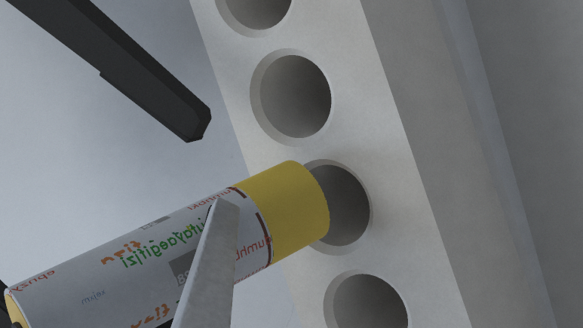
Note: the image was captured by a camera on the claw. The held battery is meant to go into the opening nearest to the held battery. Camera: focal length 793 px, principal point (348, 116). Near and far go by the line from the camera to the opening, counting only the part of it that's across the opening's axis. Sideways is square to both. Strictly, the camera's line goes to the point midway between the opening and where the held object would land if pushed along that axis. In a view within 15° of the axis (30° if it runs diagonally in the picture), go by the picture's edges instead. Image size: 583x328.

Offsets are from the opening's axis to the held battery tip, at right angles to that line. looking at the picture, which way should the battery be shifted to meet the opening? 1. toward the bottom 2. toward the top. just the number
1

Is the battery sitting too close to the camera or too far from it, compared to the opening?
Too far

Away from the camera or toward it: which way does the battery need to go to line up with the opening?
toward

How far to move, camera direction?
1 mm toward the camera.

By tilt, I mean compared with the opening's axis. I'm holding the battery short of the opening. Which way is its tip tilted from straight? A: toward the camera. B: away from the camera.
A

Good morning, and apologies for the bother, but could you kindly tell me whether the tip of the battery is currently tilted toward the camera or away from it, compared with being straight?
Toward

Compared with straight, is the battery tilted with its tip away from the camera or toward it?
It's tilted with its tip toward the camera.
